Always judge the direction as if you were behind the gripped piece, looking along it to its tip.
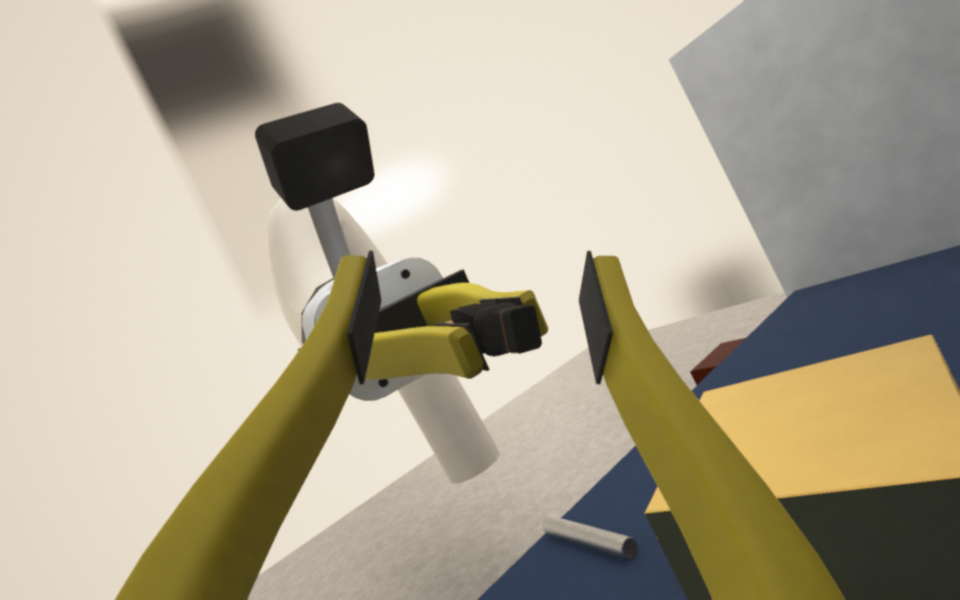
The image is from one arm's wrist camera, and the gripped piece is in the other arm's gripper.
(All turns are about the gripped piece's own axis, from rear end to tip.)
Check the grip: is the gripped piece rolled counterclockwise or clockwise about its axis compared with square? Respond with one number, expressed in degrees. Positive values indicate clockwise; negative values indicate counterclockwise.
-14
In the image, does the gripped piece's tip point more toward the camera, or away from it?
Toward
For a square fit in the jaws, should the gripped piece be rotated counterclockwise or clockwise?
Clockwise
